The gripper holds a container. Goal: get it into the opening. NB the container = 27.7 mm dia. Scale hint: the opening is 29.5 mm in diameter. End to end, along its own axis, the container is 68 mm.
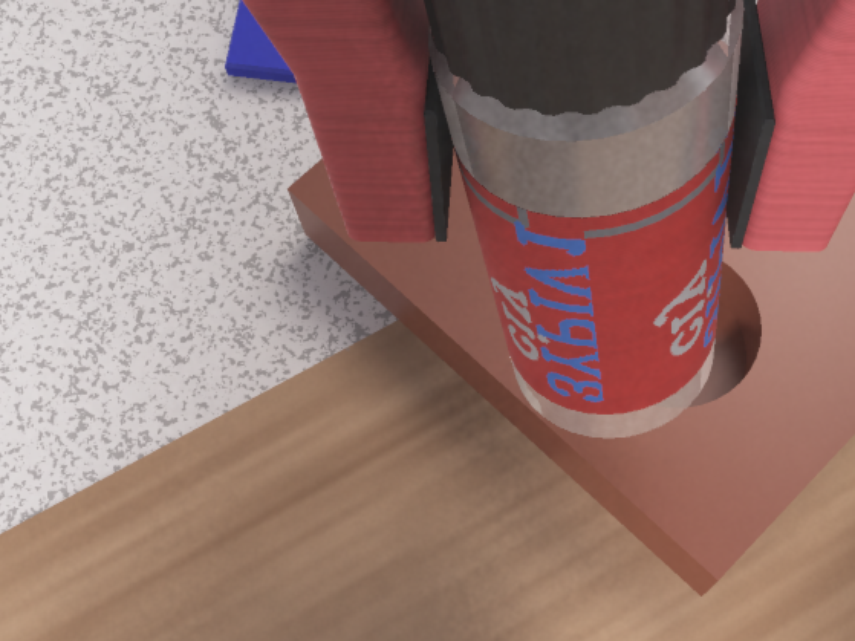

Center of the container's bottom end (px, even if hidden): (612, 356)
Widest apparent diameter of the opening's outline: 176 px
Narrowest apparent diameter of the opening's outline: 160 px
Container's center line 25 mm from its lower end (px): (602, 238)
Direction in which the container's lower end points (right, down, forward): [0.12, 0.36, 0.92]
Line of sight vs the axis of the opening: 27°
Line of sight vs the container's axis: 33°
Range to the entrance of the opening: 16.7 cm
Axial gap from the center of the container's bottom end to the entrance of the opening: 23.3 mm
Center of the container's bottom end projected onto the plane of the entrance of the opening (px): (599, 416)

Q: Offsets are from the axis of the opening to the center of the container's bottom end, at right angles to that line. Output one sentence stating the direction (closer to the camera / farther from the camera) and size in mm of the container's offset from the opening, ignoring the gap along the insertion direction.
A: The container is 19.2 mm closer to the camera.

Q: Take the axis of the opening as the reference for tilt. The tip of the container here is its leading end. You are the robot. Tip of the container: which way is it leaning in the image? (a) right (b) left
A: a

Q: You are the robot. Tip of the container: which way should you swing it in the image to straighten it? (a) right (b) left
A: b

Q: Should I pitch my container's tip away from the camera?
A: Yes.

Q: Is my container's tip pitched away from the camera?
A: No.
